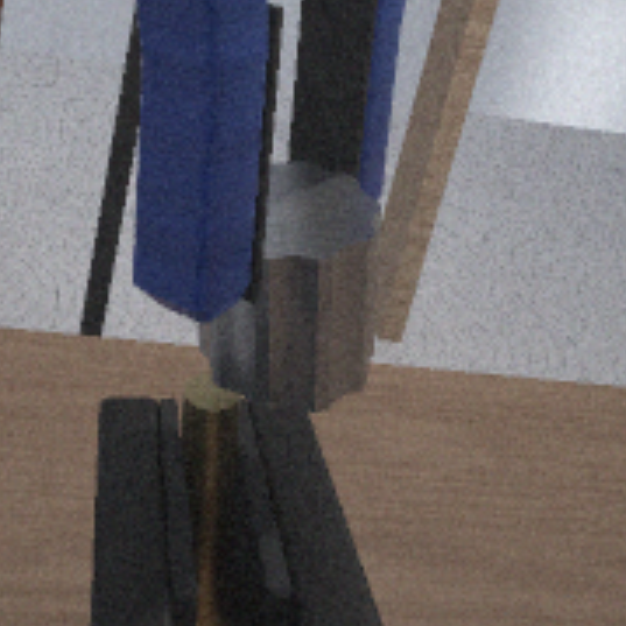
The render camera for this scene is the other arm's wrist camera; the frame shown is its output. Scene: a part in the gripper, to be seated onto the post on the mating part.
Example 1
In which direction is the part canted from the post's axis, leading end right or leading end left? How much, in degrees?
3° right
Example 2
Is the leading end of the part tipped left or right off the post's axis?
right
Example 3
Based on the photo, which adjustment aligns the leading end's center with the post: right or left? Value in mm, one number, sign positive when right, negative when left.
-6.1
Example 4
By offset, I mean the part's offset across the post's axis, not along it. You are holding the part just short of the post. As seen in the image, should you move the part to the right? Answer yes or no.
No
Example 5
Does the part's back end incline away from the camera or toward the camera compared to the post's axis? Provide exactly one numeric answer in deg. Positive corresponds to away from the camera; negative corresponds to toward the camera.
-7
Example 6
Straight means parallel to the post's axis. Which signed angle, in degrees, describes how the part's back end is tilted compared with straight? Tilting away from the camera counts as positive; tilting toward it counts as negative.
-7°
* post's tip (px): x=211, y=390
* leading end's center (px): x=284, y=347
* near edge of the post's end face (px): x=209, y=410
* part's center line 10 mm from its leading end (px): x=285, y=250
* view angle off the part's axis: 49°
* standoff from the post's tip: 4.7 mm
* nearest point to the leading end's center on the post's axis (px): x=213, y=344
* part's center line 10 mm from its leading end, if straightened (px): x=291, y=243
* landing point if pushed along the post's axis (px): x=281, y=394
